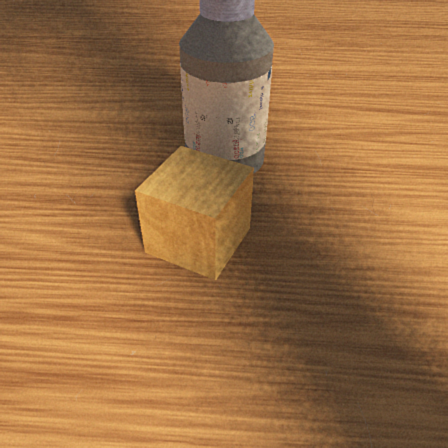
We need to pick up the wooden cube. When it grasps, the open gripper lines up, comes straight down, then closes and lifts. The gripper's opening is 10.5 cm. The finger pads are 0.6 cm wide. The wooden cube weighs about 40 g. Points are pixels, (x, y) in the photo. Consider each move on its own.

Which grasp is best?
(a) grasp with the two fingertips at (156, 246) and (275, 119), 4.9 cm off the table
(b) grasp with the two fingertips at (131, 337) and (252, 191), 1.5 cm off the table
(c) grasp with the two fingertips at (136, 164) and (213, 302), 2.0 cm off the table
(b)

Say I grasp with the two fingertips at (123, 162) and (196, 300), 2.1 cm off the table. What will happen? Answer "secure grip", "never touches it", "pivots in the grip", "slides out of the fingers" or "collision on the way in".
slides out of the fingers

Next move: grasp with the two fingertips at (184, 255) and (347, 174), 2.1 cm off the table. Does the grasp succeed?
No

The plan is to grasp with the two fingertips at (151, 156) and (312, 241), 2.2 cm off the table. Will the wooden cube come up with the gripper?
Yes

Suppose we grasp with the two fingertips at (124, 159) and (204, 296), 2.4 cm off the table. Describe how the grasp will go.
It slips out as the fingers close.
